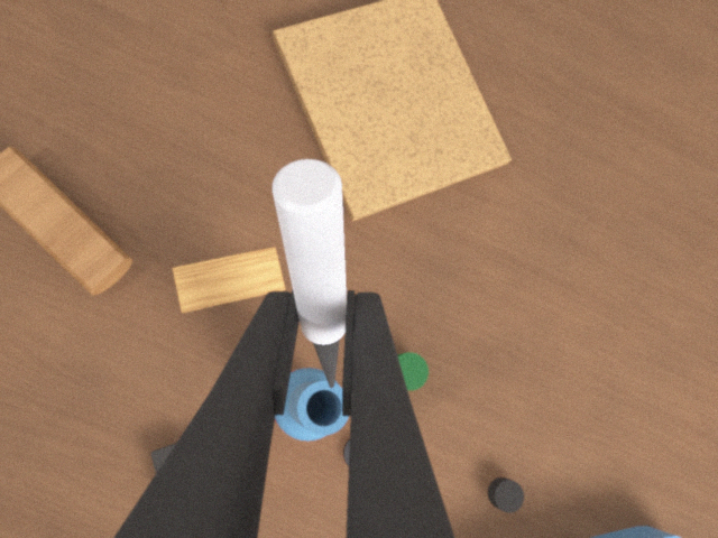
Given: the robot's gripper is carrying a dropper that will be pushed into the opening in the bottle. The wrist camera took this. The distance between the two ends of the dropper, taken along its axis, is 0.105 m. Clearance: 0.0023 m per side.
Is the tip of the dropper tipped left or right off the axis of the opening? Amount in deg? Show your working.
Tip at x=331, y=385
50 mm back along its center line: x=323, y=319
If it were straight, that would be at x=360, y=384
The difference has a component of 35.2 px left
At about 4.06 px/mm, that's 35.2 / 4.06 = 8.7 mm
Its tail end leans asin(8.7 / 50) = 10° that way, so its tip points right
Answer: right, 10°
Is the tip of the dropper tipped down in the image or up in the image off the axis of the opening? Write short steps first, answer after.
Tip at x=331, y=385
50 mm back along its center line: x=323, y=319
If it were straight, that would be at x=360, y=384
The difference has a component of 65.3 px up in the image
At about 4.14 px/mm, that's 65.3 / 4.14 = 15.8 mm
Its tail end leans asin(15.8 / 50) = 18° that way, so its tip points down in the image
Answer: down
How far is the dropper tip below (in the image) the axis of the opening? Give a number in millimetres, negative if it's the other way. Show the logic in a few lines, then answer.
Tip at x=331, y=385, opening at x=324, y=408
Gap along the axis ≈ 31.0 mm
Pushed straight in, it lands at x=320, y=385
Its miss has a component of 22.3 px up in the image
Scale that way ≈ 2.76 px/mm
Offset = 22.3 / 2.76 = 8.1 mm
Answer: -8.1
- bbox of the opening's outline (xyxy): [306, 389, 341, 426]
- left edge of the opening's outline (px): x=306, y=408
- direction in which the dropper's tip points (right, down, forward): [0.00, 0.50, 0.87]
